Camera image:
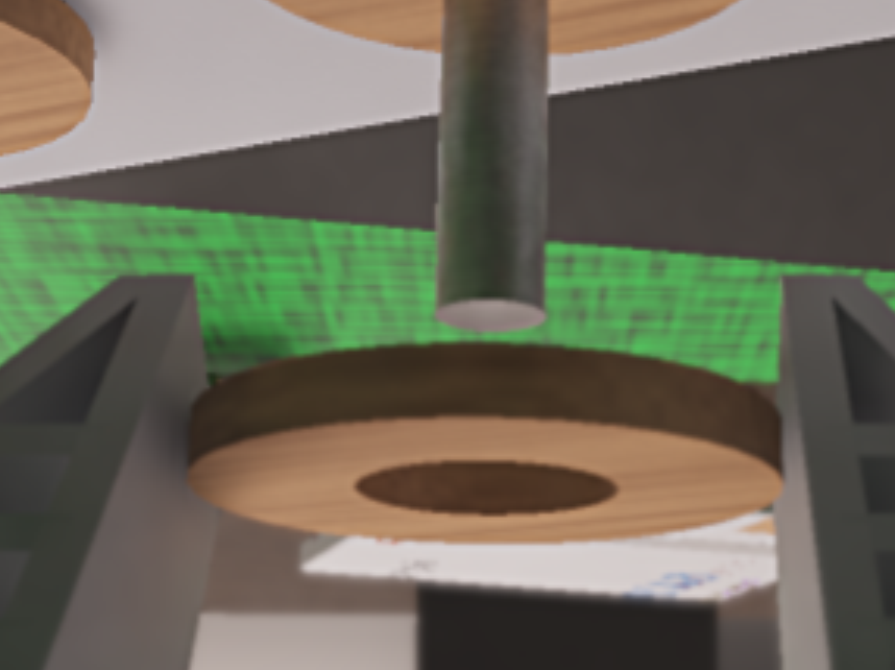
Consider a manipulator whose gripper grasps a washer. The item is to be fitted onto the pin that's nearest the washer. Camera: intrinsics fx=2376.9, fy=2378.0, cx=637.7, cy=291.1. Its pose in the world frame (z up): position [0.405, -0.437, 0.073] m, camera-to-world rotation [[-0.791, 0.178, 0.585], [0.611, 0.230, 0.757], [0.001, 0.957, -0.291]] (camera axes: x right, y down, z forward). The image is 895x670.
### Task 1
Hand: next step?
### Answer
It's lined up and straight, so push it straight on.

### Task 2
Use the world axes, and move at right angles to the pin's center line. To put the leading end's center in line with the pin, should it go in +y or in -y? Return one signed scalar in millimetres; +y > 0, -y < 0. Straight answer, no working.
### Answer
0

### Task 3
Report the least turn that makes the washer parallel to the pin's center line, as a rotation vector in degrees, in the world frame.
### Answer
[0, 0, 0]

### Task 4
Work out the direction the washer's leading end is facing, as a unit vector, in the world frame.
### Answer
[0.00, 0.00, -1.00]

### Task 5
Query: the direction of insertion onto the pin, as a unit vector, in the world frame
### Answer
[0.00, 0.00, -1.00]
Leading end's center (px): (488, 419)
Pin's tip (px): (490, 316)
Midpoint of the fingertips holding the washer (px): (492, 391)
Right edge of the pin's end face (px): (545, 317)
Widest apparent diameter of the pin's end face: 111 px
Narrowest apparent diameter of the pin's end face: 31 px
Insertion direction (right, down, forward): [0.00, -0.96, 0.29]
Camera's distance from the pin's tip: 14.1 cm
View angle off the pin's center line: 74°
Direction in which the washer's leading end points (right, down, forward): [0.00, -0.96, 0.29]
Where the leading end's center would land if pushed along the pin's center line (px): (490, 315)
